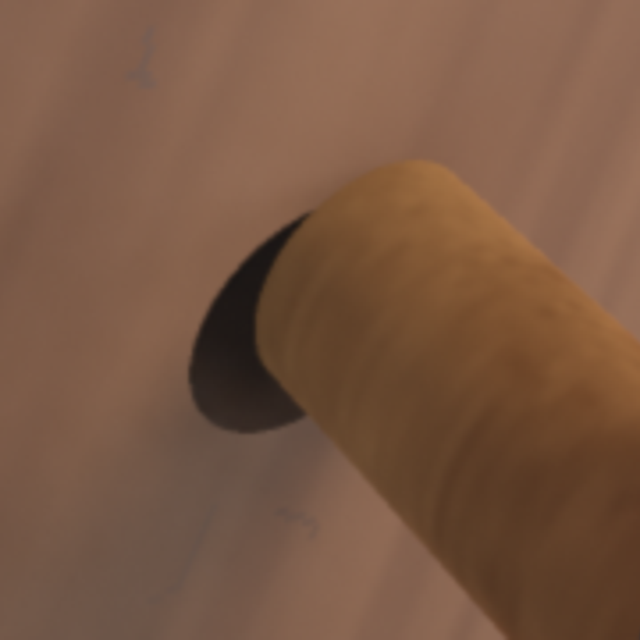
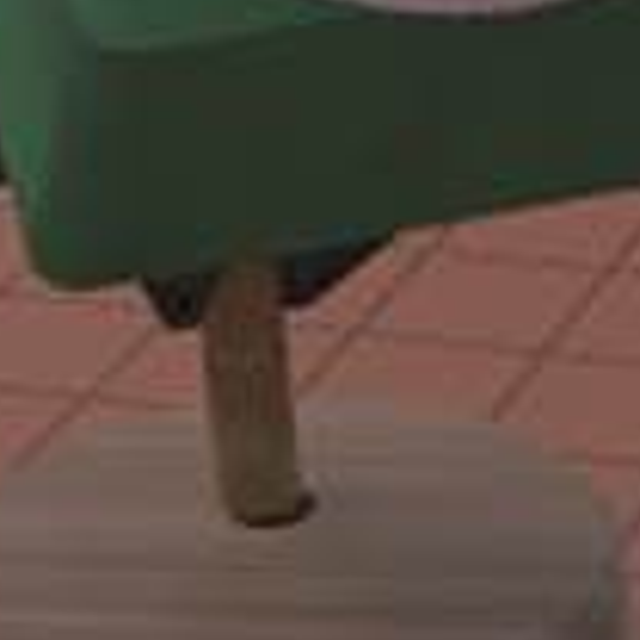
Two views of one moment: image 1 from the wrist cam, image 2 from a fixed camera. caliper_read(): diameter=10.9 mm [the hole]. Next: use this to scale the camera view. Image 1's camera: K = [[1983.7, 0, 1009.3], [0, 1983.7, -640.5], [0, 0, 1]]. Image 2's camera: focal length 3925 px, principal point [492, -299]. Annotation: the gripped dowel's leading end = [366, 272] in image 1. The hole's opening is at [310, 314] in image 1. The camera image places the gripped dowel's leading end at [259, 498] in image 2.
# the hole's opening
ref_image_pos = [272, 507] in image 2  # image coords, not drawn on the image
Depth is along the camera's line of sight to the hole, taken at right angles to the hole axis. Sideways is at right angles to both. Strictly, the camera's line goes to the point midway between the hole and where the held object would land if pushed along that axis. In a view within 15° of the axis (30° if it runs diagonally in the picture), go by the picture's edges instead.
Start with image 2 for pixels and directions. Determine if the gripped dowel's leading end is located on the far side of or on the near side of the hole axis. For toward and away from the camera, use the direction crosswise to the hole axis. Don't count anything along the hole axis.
far side
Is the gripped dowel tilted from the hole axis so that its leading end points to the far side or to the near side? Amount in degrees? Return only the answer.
near side, 1 deg
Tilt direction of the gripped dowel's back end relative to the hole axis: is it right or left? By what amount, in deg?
left, 1 deg
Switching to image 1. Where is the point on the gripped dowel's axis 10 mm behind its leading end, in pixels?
[494, 400]
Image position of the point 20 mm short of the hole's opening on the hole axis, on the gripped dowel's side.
[570, 616]
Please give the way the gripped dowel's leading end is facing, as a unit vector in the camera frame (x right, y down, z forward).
[-0.74, -0.25, 0.63]
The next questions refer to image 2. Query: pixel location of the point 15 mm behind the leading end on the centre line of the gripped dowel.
[248, 384]
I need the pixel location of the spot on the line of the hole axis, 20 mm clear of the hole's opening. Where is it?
[260, 356]
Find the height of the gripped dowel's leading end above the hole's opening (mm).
0 mm
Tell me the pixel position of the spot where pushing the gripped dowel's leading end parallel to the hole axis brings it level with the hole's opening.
[259, 500]
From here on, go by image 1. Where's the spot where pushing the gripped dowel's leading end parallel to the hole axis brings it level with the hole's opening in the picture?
[363, 269]
